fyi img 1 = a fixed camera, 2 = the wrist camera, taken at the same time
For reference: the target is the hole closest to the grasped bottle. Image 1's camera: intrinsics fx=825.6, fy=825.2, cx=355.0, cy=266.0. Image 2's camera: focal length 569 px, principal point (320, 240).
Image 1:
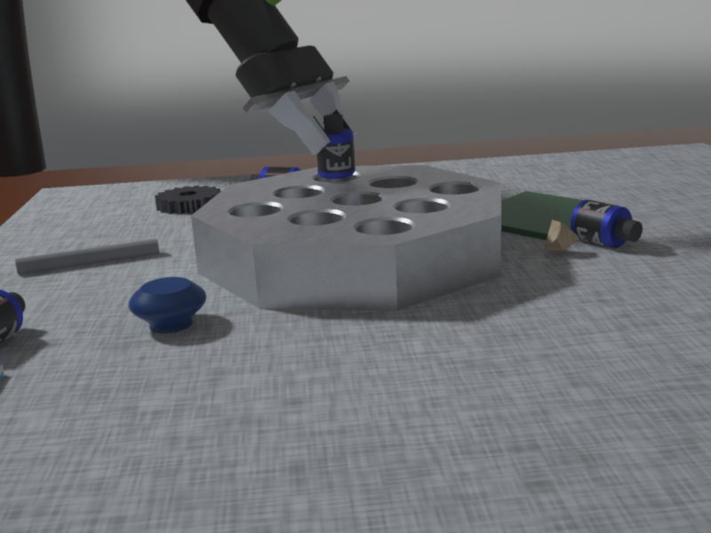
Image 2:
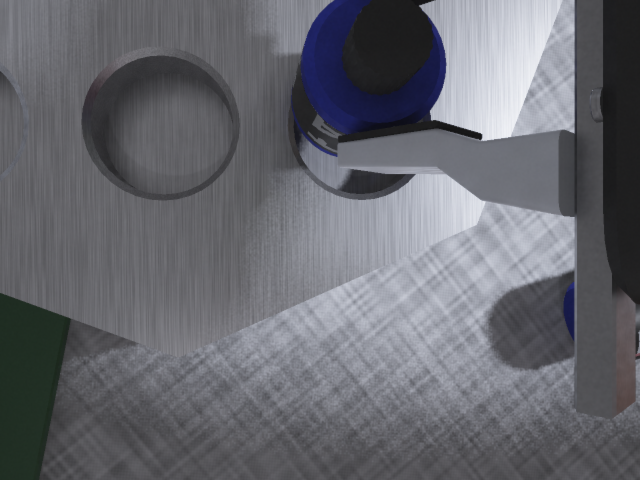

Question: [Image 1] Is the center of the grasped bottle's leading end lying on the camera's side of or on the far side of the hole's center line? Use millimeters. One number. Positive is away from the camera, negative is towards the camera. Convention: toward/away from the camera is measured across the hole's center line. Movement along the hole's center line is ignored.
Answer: -6.9
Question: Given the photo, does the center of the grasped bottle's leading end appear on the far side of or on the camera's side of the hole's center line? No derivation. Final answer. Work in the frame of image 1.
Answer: Camera's side
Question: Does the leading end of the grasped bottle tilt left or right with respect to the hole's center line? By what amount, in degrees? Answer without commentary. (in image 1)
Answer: 0°
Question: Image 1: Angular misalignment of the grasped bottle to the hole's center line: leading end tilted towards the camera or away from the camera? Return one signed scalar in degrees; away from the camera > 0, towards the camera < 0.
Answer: +1
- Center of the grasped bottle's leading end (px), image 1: (336, 174)
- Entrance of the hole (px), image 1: (336, 176)
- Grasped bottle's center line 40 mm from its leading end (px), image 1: (333, 124)
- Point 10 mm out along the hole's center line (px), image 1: (335, 164)
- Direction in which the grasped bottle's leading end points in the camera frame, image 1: [0.06, 0.94, 0.35]
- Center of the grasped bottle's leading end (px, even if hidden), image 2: (347, 102)
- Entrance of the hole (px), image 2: (361, 126)
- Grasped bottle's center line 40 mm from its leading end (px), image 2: (384, 49)
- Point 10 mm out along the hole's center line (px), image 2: (369, 118)
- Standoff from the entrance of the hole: 2.9 mm
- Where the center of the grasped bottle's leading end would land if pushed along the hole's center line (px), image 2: (345, 105)
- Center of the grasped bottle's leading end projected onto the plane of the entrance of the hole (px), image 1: (336, 178)
